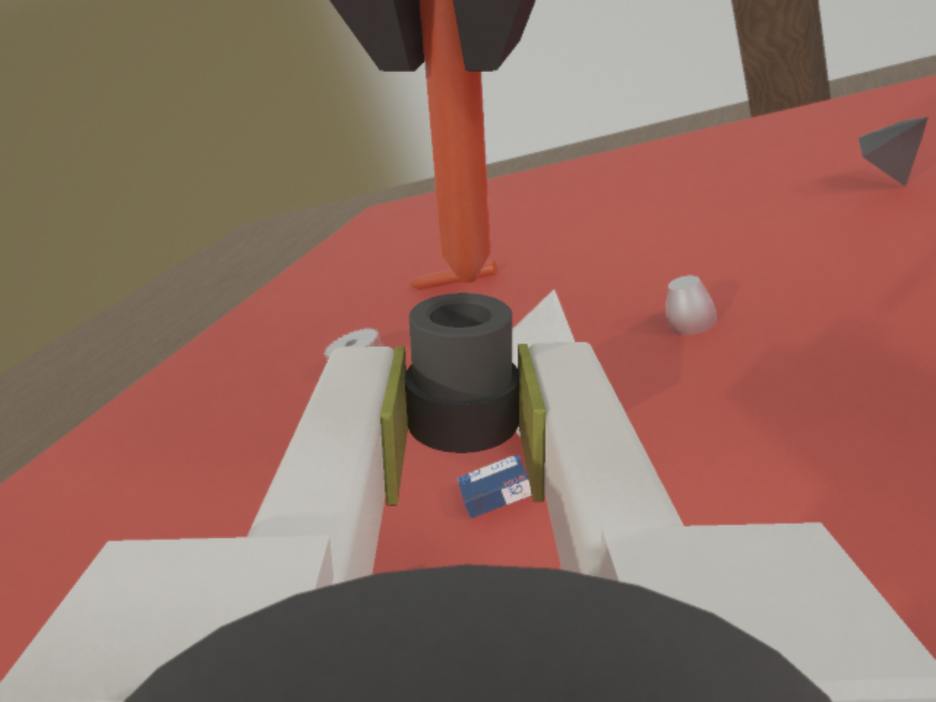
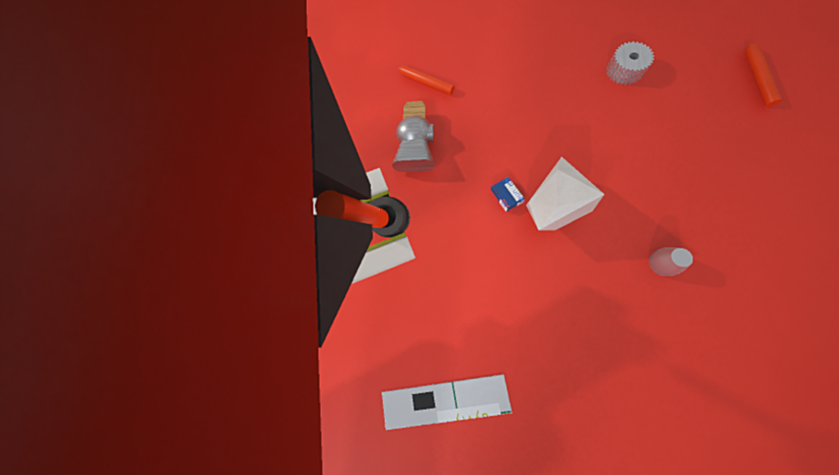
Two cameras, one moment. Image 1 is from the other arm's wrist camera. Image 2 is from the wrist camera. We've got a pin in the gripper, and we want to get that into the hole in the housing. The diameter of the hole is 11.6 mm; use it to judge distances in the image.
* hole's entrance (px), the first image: (460,312)
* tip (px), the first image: (467,279)
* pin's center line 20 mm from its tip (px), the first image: (460,171)
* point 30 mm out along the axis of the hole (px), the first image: (456,149)
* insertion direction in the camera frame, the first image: [0.02, 0.89, 0.46]
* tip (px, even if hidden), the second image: (381,218)
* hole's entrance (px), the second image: (384,216)
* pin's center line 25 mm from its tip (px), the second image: (367,215)
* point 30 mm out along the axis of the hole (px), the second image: (372,212)
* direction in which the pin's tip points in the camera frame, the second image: [0.11, 0.00, 0.99]
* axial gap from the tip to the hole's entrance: 6.8 mm
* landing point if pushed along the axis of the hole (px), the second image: (384,219)
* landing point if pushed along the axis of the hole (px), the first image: (468,313)
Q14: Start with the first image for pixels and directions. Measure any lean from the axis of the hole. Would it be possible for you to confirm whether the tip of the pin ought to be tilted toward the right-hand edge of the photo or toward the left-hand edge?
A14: It ought to be tilted toward the left-hand edge.
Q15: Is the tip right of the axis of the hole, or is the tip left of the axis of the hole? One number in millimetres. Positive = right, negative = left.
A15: 1.5
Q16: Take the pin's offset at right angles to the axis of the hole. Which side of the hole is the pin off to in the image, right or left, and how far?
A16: Right, 1.5 mm
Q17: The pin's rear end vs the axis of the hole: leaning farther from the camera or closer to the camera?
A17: closer
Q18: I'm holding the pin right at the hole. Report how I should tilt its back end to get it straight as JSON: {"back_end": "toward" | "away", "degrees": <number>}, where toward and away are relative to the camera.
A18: {"back_end": "away", "degrees": 3}
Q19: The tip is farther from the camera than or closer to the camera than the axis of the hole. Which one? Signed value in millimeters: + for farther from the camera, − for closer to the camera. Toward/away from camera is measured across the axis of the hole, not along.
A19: -0.7
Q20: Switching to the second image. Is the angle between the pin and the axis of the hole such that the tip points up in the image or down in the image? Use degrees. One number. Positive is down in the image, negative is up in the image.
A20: 1
